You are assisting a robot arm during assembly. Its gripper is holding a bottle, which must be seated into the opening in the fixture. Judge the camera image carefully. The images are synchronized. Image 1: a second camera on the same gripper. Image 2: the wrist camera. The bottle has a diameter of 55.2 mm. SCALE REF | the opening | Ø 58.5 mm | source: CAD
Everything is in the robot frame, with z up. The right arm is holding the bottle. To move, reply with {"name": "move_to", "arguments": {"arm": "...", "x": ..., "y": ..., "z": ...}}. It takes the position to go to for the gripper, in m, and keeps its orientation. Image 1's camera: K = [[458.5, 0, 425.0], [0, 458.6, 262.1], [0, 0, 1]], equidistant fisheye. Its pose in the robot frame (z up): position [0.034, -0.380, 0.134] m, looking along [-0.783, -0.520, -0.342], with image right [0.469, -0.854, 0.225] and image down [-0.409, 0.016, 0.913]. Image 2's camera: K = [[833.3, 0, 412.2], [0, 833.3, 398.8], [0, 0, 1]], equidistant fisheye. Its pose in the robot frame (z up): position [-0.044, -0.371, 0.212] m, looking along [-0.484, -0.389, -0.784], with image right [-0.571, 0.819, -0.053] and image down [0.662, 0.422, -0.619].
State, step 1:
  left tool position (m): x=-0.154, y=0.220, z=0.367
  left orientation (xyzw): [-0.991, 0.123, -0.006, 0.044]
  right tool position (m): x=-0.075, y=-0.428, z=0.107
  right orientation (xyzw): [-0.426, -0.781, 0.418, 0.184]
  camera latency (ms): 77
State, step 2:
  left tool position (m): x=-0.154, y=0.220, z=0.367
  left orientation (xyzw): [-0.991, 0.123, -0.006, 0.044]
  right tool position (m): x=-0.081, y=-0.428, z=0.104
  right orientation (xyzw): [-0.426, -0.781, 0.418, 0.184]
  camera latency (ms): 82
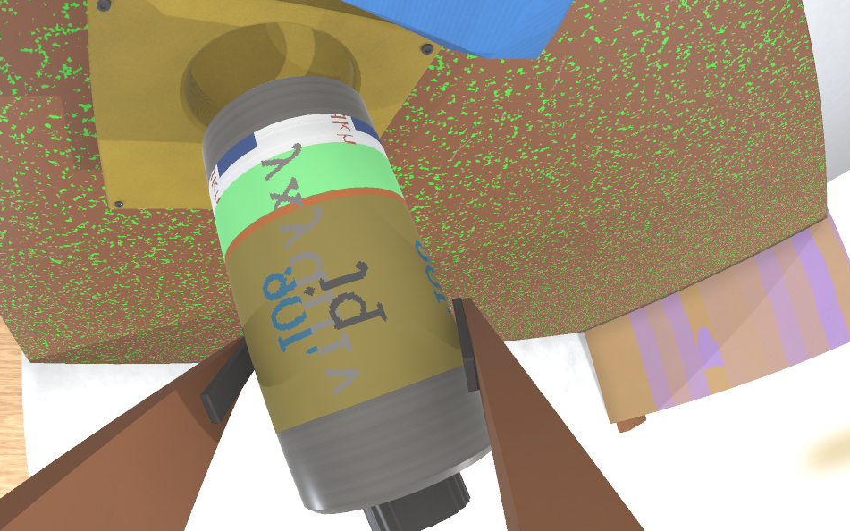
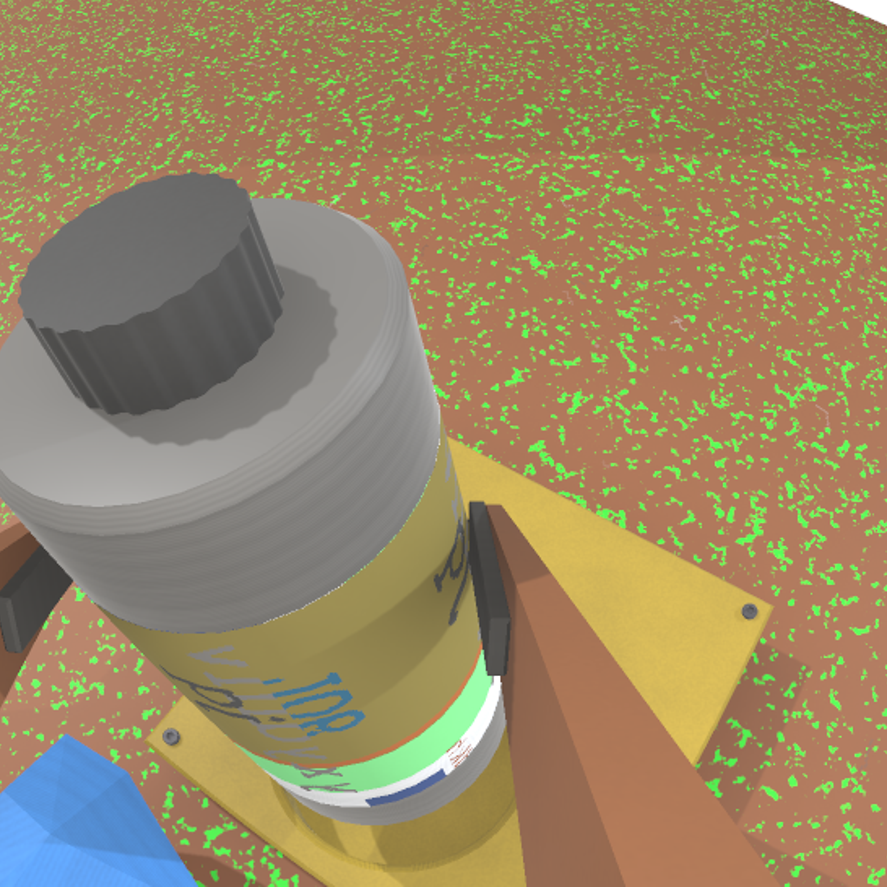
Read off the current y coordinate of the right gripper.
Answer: -0.428
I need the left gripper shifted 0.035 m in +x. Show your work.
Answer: Now at x=-0.154, y=0.220, z=0.367
Move by x=0.035, y=0.000, z=0.000
x: -0.154 + 0.035 = -0.119
y: 0.220 + 0.000 = 0.220
z: 0.367 + 0.000 = 0.367
=> {"name": "move_to", "arguments": {"arm": "left", "x": -0.119, "y": 0.220, "z": 0.367}}
